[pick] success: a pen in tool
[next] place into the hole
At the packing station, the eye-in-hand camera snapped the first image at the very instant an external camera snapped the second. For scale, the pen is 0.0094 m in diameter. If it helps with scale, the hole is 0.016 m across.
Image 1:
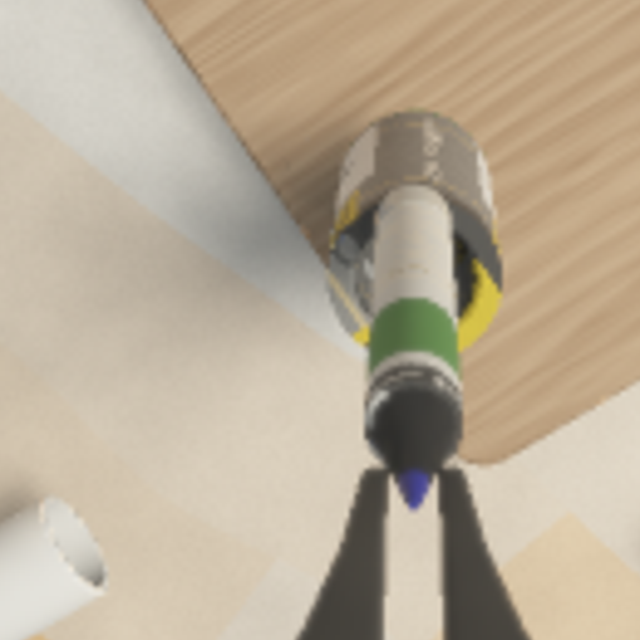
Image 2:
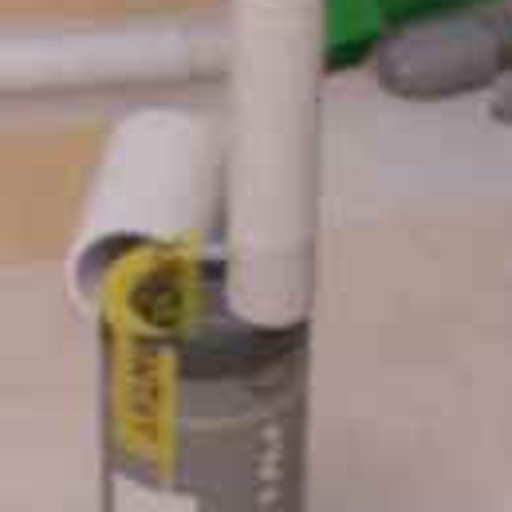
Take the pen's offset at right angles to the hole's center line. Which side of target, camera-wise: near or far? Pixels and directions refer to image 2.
Near.
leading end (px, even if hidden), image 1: [413, 218]
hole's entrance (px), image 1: [415, 280]
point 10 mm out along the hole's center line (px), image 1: [415, 302]
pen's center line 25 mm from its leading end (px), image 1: [413, 271]
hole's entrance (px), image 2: [205, 292]
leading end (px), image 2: [271, 307]
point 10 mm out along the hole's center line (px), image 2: [206, 213]
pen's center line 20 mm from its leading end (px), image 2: [275, 145]
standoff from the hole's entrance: 0.16 cm
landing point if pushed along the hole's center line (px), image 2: [271, 320]
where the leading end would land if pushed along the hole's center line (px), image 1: [413, 215]
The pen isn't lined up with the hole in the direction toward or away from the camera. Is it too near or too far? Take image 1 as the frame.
Too near
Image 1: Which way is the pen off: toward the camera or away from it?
Toward the camera, 8.8 mm.
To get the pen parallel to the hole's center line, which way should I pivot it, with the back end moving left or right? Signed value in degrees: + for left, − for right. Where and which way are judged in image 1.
0
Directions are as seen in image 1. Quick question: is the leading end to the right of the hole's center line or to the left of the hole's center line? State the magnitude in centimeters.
0.02 cm left
